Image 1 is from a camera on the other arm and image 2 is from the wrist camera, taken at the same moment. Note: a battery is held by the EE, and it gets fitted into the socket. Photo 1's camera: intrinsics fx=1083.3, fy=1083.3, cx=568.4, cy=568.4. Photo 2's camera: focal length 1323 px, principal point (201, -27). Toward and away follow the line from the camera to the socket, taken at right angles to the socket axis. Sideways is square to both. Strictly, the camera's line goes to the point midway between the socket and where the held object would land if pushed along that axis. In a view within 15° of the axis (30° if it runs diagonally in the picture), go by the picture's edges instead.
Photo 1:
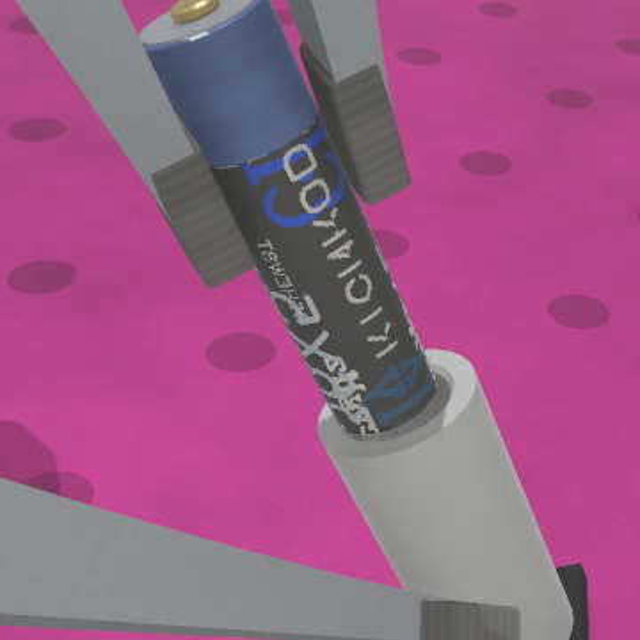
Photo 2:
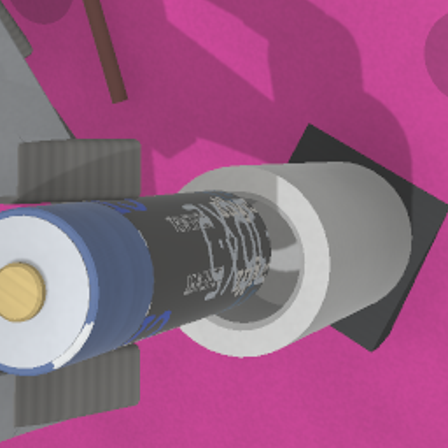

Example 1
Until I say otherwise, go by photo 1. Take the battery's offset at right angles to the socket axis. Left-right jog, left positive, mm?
-1.0 mm

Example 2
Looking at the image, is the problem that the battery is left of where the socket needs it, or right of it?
It's left of it.

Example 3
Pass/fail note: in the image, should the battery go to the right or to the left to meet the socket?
To the right

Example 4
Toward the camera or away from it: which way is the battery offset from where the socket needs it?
Toward

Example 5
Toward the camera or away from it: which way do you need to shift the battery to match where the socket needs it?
Away

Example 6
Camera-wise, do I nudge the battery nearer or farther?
farther
